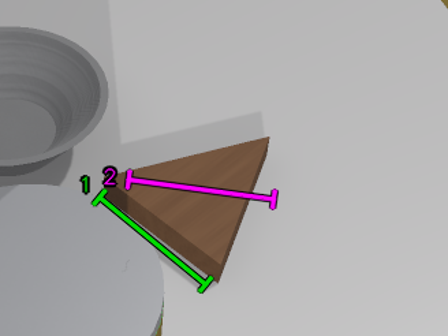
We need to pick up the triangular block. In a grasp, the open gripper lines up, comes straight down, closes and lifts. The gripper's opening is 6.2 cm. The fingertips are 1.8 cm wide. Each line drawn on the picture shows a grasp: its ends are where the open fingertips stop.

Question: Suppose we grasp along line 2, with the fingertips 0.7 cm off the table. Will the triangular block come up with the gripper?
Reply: No.
